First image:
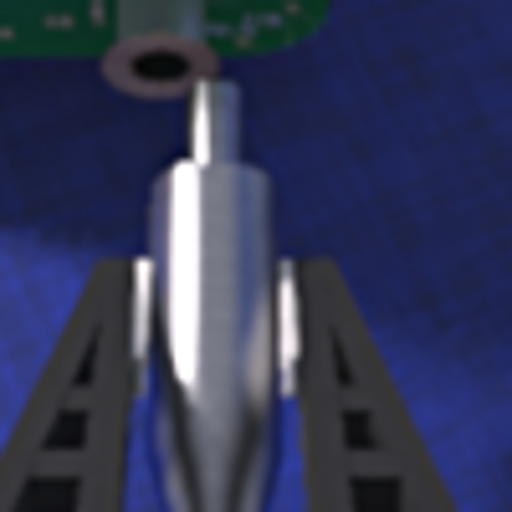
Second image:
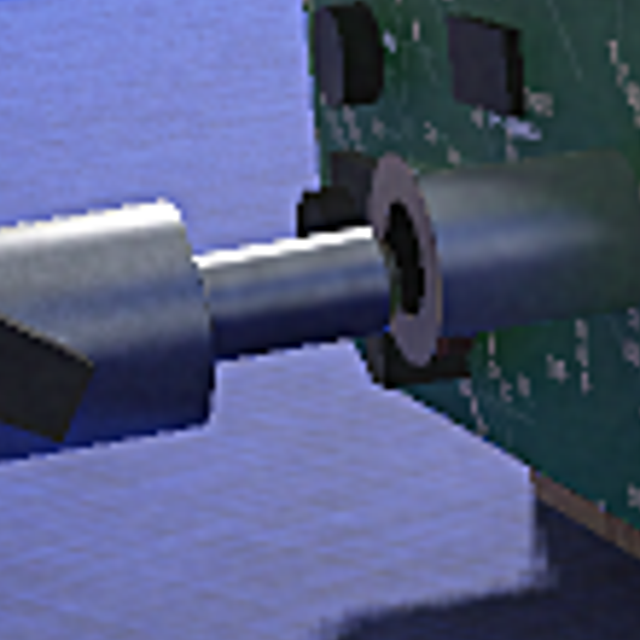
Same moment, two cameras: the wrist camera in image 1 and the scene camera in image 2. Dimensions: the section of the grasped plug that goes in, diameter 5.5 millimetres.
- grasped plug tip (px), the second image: (388, 277)
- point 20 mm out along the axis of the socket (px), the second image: (36, 312)
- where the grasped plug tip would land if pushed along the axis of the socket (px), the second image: (437, 270)

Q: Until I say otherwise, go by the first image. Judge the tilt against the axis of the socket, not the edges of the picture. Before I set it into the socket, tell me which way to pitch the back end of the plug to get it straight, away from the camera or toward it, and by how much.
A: Toward the camera by 2°

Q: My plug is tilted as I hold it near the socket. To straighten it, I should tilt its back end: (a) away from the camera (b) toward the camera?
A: b
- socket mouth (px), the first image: (160, 66)
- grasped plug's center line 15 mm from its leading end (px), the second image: (104, 327)
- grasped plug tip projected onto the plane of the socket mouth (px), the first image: (214, 64)
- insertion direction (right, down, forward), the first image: [-0.01, -0.77, 0.64]

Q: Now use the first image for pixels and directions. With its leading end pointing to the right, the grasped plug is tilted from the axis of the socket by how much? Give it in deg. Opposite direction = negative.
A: 1
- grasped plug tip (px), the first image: (215, 88)
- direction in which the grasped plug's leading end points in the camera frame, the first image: [0.00, -0.79, 0.62]
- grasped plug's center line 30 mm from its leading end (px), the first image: (215, 394)
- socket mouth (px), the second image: (405, 259)
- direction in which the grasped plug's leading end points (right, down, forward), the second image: [0.96, -0.16, 0.21]

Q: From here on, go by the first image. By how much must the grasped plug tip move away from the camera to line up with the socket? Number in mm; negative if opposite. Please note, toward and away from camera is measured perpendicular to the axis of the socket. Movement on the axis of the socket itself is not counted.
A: 0
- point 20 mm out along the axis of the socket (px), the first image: (158, 254)
